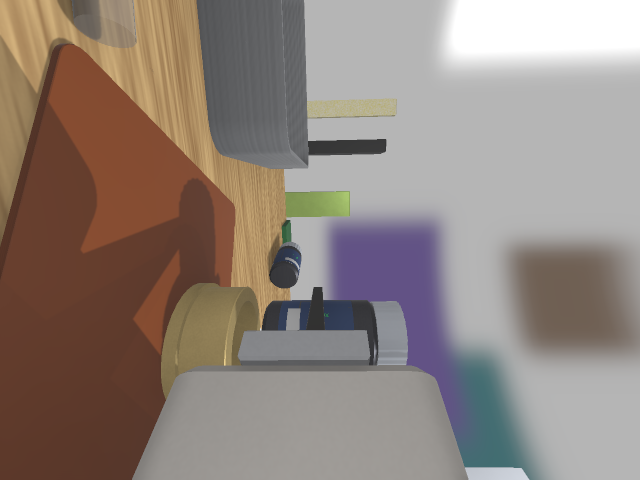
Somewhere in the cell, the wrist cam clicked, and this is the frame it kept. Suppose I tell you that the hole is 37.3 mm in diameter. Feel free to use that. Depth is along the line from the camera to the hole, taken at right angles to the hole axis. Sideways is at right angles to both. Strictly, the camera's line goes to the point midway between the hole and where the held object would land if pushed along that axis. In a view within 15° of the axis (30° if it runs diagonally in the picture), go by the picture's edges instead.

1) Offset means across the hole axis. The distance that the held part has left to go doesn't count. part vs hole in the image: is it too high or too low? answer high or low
high
